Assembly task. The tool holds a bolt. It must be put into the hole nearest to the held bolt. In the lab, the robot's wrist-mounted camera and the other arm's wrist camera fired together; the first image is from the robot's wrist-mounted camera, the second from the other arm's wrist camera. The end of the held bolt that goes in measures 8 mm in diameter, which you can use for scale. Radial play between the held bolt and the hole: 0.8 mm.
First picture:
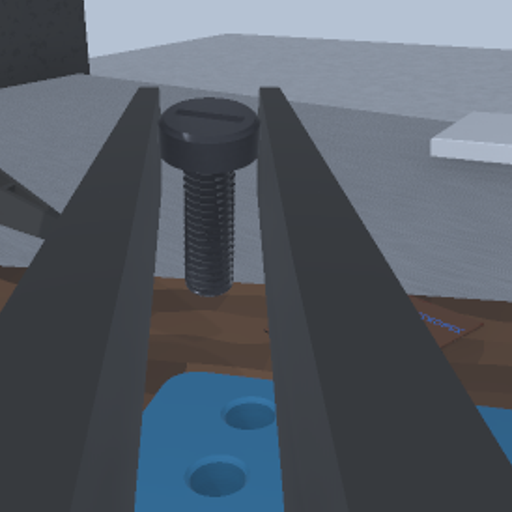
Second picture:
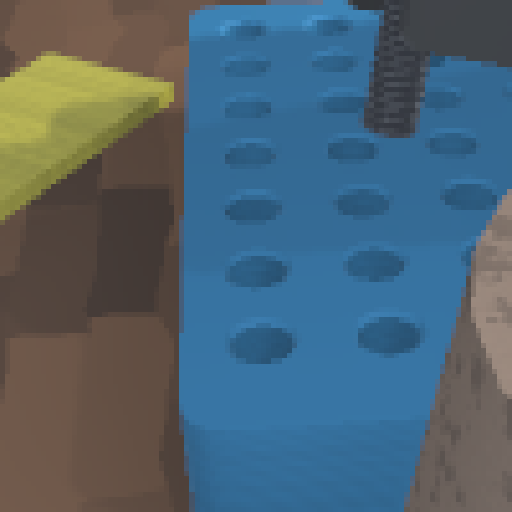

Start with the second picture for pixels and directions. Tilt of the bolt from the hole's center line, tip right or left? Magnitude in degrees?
left, 10 degrees
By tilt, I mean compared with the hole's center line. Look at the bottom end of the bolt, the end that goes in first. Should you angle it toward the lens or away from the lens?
away
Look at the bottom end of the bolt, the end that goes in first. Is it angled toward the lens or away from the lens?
toward
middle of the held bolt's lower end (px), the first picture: (209, 283)
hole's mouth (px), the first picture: (217, 474)
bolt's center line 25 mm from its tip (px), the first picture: (209, 144)
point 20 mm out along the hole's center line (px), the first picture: (210, 365)
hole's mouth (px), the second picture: (389, 331)
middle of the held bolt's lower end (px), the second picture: (388, 128)
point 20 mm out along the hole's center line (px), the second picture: (390, 219)
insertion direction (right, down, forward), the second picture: [-0.01, 0.85, 0.52]
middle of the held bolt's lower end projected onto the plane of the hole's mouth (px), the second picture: (387, 329)
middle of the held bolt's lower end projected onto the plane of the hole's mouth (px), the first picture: (221, 474)
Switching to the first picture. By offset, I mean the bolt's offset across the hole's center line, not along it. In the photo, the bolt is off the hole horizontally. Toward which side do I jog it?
The left side
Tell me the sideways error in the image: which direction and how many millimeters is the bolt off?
Right, 1 mm
